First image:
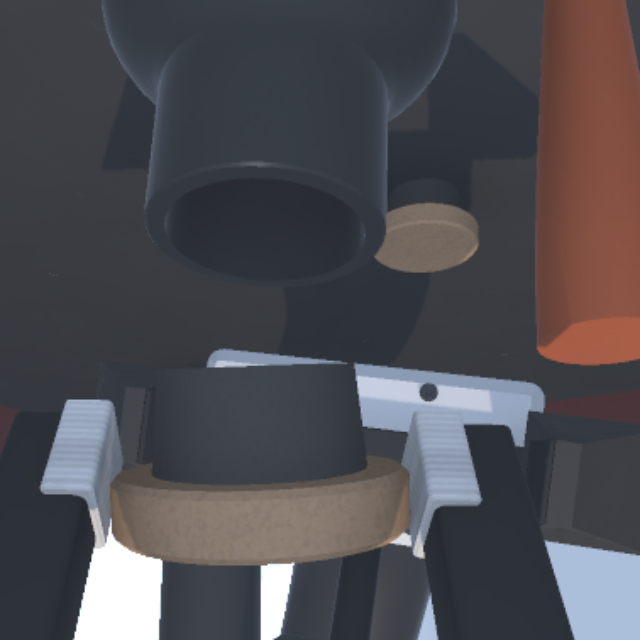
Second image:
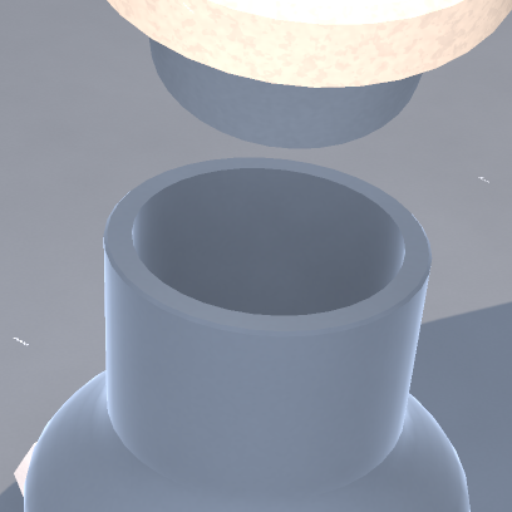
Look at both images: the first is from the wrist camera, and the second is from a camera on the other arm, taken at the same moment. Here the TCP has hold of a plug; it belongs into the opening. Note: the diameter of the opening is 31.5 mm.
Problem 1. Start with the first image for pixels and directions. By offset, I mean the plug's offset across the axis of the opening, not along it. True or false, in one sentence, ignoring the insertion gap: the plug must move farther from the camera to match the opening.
True, it must move farther from the camera.
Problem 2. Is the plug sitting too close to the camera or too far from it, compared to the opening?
Too close
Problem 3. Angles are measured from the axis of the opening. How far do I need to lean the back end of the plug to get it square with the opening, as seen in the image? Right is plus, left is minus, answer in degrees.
-6°
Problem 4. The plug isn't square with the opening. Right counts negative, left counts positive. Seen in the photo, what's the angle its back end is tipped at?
-6°
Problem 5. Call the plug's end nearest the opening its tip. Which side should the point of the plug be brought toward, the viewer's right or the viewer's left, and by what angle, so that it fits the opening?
The viewer's right, 6°
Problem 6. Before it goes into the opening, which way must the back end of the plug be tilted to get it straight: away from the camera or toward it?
The back end must be tilted 19° toward the camera.
